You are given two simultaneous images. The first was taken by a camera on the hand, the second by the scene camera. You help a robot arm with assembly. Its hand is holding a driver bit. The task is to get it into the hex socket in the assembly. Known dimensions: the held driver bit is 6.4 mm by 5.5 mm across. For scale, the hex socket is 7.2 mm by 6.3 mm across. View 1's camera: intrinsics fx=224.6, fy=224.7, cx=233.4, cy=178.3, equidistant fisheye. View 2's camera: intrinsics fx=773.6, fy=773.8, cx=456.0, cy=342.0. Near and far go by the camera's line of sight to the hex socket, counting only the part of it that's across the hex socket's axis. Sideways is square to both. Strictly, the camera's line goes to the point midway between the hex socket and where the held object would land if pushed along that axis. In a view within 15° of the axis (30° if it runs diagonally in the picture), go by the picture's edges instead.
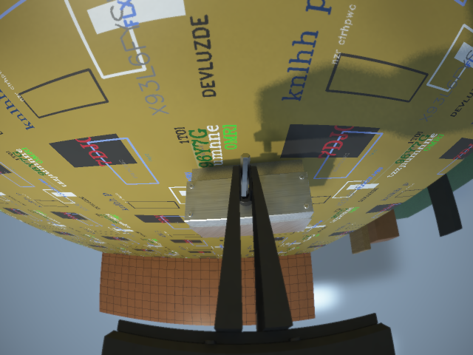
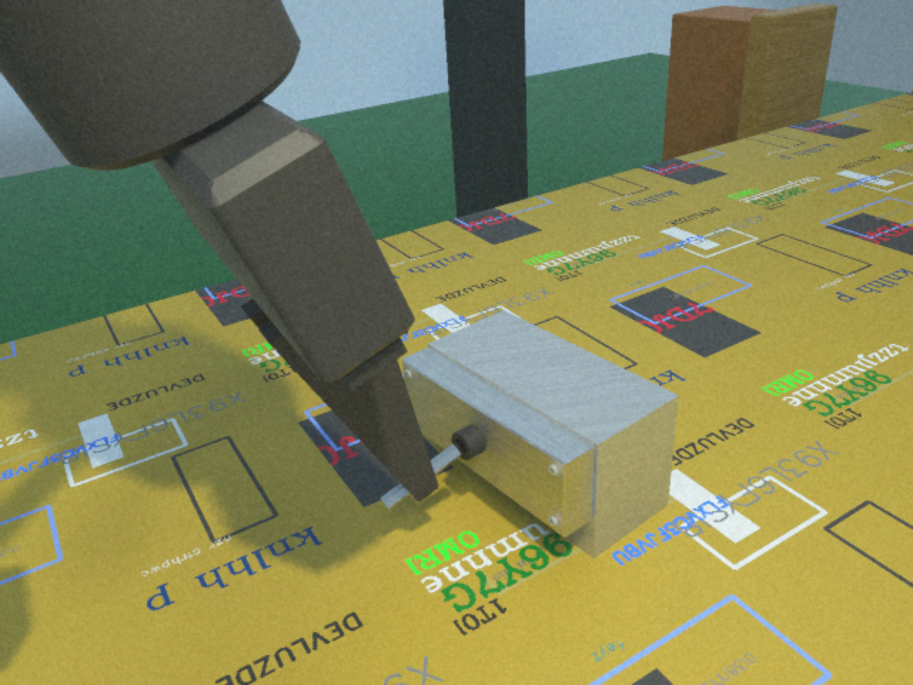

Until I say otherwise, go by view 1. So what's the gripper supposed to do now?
Swing the driver bit's tail end 12° left and 18° towards the camera, pivoting on its leading end. Move the driver bit 0.0009 m right. Then guide it straight in.
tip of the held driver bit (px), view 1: (243, 194)
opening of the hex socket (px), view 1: (245, 194)
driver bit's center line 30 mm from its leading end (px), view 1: (245, 164)
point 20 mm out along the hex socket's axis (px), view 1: (242, 184)
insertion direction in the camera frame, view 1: [0.14, 0.43, 0.89]
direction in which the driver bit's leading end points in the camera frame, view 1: [0.00, 0.71, 0.70]
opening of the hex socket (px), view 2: (460, 446)
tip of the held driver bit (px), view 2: (457, 449)
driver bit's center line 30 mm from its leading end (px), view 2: (399, 492)
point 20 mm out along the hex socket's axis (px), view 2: (422, 467)
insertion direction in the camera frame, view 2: [0.78, -0.35, 0.52]
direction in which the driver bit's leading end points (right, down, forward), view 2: [0.80, -0.56, 0.22]
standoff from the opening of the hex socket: 0.0023 m
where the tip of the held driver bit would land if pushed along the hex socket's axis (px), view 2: (461, 447)
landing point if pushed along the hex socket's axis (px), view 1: (244, 195)
